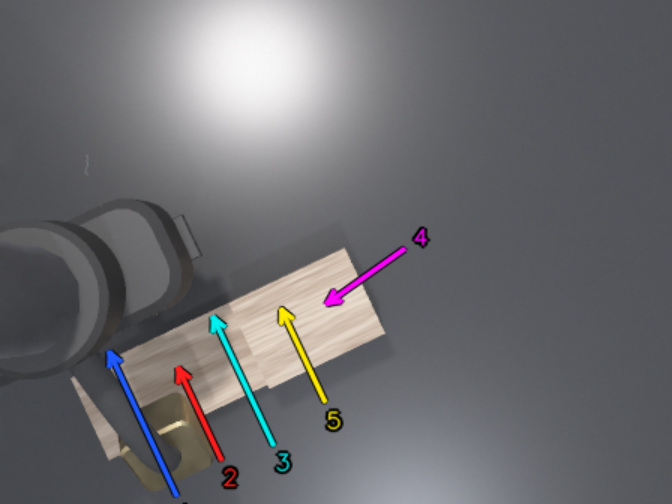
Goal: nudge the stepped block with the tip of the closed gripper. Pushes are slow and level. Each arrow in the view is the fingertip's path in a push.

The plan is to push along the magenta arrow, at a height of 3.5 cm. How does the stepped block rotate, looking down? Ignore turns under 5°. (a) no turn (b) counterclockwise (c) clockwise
a
